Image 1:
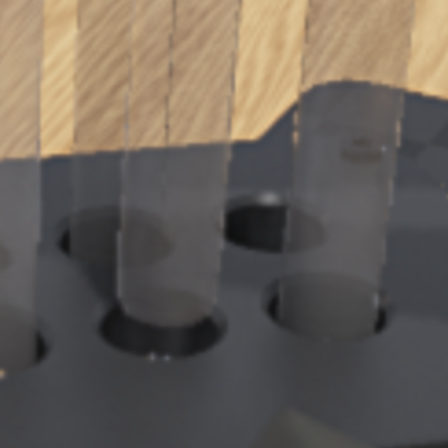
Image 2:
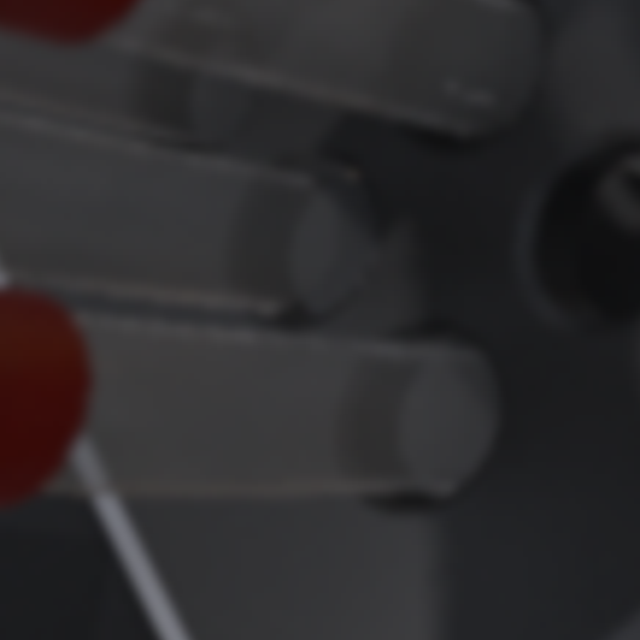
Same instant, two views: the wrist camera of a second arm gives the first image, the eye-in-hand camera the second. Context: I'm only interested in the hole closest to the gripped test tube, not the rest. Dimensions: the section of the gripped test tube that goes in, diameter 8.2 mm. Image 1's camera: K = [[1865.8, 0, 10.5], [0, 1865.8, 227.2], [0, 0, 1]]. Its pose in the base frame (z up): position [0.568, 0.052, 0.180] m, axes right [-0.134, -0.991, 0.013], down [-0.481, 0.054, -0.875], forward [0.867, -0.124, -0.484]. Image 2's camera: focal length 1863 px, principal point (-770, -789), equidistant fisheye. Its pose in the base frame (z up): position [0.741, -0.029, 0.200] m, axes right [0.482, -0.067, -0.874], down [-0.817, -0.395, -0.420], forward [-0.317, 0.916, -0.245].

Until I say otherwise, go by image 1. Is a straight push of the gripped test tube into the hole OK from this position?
Yes. It's lined up and straight, so slide it straight in.
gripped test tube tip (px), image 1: (166, 303)
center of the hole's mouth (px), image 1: (159, 321)
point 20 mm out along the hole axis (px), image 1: (172, 101)
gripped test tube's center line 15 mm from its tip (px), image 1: (177, 138)
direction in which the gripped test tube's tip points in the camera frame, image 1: [-0.02, 0.88, 0.48]
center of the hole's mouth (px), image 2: (300, 238)
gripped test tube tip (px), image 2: (287, 243)
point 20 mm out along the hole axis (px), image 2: (99, 204)
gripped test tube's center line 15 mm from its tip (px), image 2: (138, 220)
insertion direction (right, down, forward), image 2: [0.87, 0.42, 0.25]
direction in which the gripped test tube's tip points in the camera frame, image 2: [0.87, 0.42, 0.25]
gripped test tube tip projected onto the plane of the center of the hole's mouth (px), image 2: (303, 245)
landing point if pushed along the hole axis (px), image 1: (165, 321)
